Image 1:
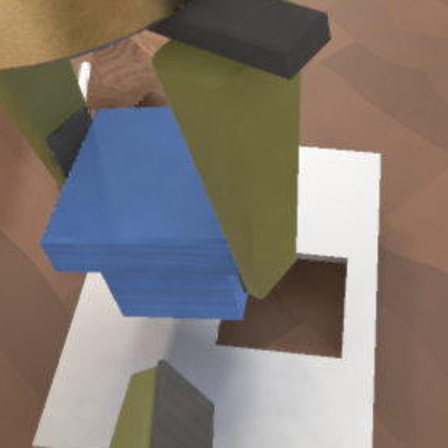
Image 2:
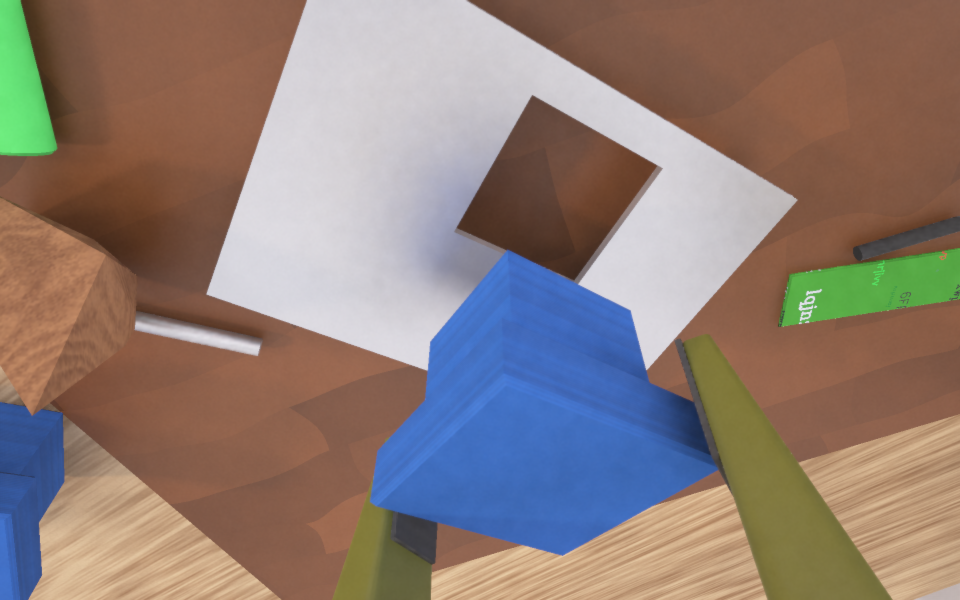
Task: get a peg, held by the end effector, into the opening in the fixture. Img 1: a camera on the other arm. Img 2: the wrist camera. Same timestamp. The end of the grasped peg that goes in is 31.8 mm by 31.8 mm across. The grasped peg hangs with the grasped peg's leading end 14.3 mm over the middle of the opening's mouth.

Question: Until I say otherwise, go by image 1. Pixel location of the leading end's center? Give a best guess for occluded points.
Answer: [195, 270]

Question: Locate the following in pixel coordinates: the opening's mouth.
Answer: [284, 299]

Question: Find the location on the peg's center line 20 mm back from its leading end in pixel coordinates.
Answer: [176, 221]

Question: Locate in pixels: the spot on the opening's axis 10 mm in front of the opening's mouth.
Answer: [285, 277]

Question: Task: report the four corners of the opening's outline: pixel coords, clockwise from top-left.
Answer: [232, 246], [347, 257], [342, 358], [214, 344]

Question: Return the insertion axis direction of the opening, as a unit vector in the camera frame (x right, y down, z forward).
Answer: [0.00, 0.69, 0.72]

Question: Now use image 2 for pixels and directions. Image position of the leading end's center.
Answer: [527, 322]

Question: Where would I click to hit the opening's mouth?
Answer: [556, 200]

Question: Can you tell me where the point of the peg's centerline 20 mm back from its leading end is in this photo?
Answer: [532, 396]

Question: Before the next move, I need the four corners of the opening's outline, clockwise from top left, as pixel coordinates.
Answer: [532, 94], [663, 168], [576, 286], [453, 231]

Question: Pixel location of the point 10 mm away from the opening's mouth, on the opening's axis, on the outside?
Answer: [566, 220]

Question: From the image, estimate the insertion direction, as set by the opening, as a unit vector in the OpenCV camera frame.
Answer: [-0.09, -0.56, 0.82]

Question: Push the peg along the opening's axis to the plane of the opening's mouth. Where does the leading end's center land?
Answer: [518, 287]

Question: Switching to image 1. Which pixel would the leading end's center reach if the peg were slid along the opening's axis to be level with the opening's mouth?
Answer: [198, 302]

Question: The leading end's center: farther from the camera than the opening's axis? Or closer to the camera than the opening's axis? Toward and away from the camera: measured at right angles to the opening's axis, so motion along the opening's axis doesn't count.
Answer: Closer

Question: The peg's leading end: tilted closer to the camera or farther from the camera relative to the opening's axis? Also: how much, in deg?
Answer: 1° closer

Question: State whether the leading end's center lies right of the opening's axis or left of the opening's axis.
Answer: Left

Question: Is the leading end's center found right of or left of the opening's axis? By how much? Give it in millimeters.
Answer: 23.9 mm left

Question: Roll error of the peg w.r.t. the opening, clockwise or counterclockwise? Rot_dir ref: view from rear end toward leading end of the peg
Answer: Clockwise

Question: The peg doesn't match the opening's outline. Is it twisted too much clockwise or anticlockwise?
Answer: clockwise

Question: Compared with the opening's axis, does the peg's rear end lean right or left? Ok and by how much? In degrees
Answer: 11° left

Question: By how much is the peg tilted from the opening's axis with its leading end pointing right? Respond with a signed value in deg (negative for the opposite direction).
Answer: 11

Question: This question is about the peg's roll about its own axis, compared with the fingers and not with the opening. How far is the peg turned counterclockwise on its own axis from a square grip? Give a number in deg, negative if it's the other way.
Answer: 29

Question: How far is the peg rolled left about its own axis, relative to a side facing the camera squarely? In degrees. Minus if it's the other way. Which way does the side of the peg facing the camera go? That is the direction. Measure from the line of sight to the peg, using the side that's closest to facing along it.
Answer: 29

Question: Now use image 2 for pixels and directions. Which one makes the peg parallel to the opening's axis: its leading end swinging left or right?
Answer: Left

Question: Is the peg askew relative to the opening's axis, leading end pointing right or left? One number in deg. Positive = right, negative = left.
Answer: 8

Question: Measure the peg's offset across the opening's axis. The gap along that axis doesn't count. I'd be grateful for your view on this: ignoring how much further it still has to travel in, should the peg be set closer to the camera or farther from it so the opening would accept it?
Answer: closer

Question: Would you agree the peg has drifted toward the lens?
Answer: No
